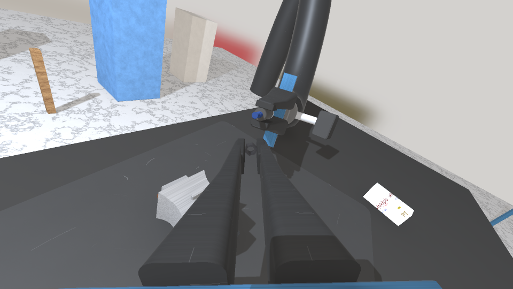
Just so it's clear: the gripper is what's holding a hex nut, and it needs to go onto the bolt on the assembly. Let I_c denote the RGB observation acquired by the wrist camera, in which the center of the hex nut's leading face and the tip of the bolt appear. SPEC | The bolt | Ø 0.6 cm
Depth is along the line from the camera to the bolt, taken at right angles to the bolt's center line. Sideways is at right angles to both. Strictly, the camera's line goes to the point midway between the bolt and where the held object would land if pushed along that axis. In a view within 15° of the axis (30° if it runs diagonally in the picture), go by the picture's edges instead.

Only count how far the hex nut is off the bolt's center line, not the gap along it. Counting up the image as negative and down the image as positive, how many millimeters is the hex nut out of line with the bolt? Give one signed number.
+24.0 mm
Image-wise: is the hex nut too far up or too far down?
Too far down
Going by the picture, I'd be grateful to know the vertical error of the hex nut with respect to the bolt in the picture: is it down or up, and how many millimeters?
Down, 24.0 mm
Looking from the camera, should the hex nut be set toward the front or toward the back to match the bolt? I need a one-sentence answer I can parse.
It should be set toward the front.
